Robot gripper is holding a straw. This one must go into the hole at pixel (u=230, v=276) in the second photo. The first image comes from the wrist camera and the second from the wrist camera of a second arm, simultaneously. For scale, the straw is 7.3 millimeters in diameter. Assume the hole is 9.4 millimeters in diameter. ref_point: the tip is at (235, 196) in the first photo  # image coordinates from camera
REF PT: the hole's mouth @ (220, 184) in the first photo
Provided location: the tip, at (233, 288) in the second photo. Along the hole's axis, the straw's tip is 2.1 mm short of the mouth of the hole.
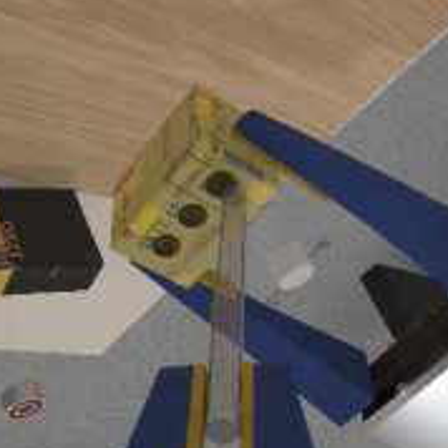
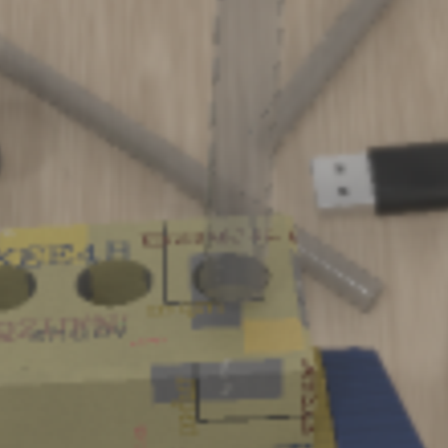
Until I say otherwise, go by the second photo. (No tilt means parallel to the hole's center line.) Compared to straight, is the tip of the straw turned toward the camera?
Yes
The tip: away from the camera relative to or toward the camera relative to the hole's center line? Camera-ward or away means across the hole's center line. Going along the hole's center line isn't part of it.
toward
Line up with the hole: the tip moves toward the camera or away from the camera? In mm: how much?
away, 5 mm
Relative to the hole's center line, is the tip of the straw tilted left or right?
left
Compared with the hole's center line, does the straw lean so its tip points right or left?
left
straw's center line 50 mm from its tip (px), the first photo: (230, 283)
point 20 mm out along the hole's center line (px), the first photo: (224, 225)
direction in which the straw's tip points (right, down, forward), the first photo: [-0.01, -0.58, 0.81]
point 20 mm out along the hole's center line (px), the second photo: (226, 131)
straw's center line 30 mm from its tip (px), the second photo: (248, 35)
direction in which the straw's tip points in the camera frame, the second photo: [-0.03, 0.87, 0.50]
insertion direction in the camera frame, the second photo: [0.05, 0.76, 0.65]
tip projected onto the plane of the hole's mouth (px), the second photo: (233, 302)
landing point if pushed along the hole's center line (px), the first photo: (234, 192)
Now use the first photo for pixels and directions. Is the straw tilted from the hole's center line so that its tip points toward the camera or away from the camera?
away
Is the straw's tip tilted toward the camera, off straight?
No.
